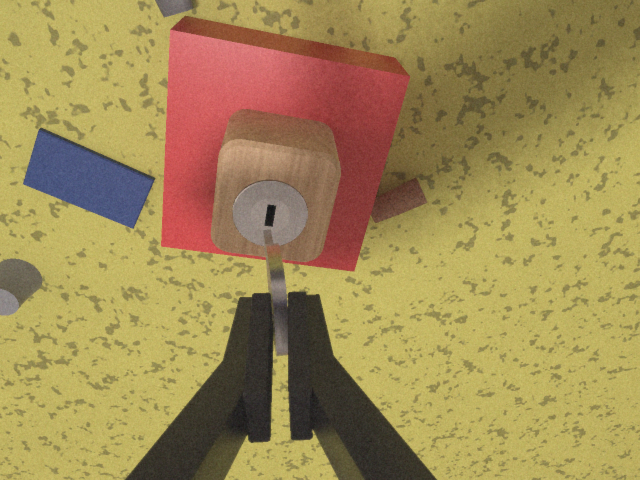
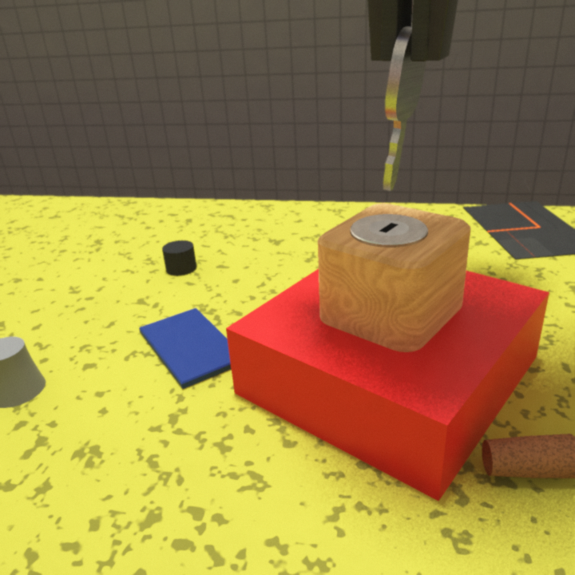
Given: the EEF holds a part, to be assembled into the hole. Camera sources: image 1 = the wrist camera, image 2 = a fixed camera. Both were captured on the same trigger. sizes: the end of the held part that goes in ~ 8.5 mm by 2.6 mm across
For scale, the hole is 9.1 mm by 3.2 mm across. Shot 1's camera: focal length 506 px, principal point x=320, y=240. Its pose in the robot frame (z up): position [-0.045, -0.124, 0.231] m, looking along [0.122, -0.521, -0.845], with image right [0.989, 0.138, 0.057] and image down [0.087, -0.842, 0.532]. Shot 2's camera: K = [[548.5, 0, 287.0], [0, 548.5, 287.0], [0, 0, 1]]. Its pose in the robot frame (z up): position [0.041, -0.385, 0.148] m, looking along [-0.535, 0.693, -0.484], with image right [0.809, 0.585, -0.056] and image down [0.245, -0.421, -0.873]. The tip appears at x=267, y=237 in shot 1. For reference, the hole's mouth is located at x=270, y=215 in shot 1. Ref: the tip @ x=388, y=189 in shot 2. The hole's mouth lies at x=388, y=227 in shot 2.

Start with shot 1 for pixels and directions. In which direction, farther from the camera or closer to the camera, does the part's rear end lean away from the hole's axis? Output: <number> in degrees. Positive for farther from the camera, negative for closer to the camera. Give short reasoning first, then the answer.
If it were straight, the part would be seen about 32° from end-on
It's seen about 27° from end-on
Its rear end leans 32 - 27 = 5° closer to the camera, so its tip points farther from the camera
Final answer: -5
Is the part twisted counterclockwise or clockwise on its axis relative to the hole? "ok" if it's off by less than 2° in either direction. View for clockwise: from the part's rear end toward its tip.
counterclockwise
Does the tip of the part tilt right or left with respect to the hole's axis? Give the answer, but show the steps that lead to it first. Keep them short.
Tip at x=267, y=237
50 mm back along its center line: x=281, y=324
If it were straight, that would be at x=261, y=338
The difference has a component of 19.2 px right
At about 3.89 px/mm, that's 19.2 / 3.89 = 4.9 mm
Its rear end leans asin(4.9 / 50) = 6° that way, so its tip points left
Final answer: left
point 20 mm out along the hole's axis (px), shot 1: x=268, y=245
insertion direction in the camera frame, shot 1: [-0.06, -0.53, 0.84]
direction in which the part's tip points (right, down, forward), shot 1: [-0.16, -0.45, 0.88]
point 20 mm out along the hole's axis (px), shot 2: x=390, y=174
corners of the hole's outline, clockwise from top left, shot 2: x=378, y=231, x=391, y=222, x=398, y=224, x=386, y=233
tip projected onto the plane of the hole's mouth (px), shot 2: x=386, y=227
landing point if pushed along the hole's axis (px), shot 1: x=268, y=216
